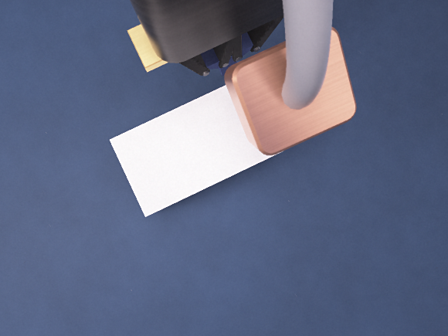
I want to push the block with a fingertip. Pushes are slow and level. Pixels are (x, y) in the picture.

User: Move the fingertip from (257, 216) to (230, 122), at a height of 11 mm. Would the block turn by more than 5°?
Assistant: Yes
